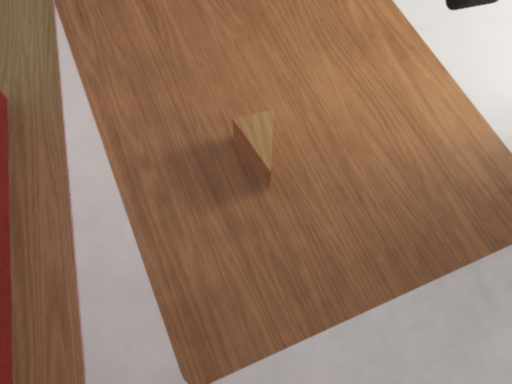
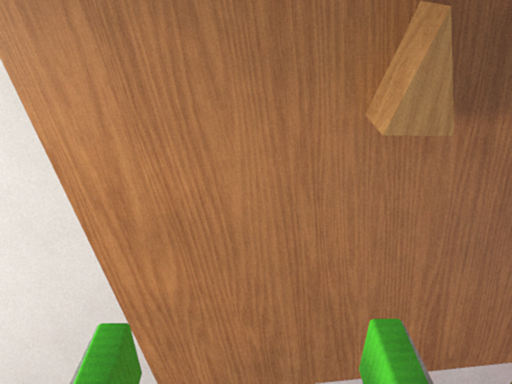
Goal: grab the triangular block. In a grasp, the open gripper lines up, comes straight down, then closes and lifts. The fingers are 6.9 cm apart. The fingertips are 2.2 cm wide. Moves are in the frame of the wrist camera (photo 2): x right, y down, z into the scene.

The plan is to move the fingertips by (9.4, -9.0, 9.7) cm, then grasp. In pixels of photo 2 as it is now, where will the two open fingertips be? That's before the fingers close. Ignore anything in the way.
(358, 116) and (479, 115)

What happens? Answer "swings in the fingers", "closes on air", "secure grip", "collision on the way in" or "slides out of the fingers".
secure grip

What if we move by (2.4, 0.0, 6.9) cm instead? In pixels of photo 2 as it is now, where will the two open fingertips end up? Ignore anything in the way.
(231, 289) and (372, 287)

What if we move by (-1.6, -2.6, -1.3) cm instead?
(60, 274) and (317, 270)

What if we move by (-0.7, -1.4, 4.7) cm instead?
(156, 271) and (315, 268)

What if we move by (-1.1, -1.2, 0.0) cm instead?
(100, 309) and (328, 306)

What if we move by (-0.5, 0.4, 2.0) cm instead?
(140, 335) and (332, 332)

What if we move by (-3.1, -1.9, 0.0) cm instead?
(32, 287) and (260, 283)

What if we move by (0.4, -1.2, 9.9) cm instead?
(200, 254) and (321, 253)
